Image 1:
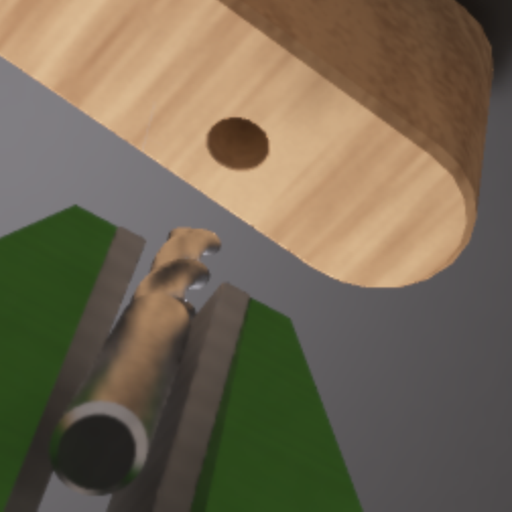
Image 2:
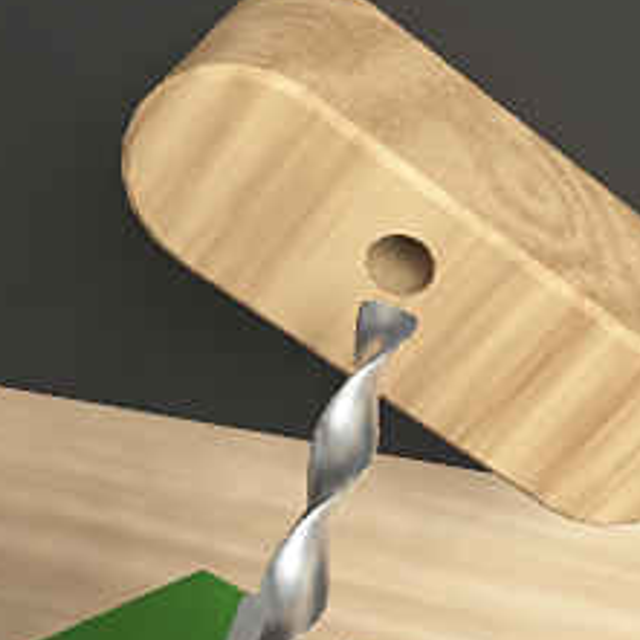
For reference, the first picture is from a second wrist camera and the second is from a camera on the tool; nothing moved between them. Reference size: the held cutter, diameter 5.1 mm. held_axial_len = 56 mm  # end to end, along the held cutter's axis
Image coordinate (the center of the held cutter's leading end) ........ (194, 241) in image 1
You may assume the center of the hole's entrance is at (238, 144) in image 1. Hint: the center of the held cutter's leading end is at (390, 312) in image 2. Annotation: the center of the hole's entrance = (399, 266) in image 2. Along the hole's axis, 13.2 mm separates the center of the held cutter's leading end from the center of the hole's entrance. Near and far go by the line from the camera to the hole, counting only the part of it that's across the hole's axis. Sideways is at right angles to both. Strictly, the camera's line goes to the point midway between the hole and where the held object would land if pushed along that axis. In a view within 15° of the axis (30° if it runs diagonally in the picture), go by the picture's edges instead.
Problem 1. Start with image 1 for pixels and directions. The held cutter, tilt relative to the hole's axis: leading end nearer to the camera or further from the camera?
further
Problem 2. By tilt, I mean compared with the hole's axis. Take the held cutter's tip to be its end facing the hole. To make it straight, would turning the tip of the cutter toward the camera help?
Yes
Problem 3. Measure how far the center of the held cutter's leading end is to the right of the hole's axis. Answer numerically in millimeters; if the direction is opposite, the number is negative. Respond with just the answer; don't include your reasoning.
0
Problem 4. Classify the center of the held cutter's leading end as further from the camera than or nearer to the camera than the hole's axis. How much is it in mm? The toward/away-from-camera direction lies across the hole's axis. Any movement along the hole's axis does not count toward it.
3 mm further
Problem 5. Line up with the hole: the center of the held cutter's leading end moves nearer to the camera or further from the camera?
nearer
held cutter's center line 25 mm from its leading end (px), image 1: (164, 306)
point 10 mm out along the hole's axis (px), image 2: (383, 317)
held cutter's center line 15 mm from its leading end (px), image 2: (336, 467)
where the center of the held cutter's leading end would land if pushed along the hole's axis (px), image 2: (411, 245)
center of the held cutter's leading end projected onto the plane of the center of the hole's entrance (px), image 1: (228, 161)
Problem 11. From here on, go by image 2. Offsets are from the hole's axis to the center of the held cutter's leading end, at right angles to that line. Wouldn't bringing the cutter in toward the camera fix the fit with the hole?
No
